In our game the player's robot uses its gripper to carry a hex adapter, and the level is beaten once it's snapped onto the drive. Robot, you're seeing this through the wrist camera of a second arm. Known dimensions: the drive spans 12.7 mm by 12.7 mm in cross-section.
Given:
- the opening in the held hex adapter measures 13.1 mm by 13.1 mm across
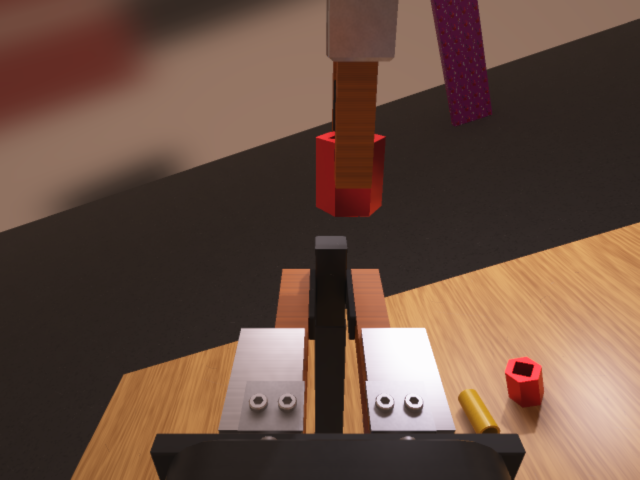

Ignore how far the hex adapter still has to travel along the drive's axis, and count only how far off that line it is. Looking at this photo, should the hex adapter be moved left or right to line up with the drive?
It should be moved left.
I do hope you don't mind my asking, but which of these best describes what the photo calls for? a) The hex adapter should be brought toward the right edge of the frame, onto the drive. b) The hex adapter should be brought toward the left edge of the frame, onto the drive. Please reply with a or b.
b
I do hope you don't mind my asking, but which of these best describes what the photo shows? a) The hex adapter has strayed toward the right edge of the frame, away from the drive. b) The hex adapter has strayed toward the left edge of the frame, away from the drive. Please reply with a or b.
a
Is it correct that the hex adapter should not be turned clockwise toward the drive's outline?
Yes
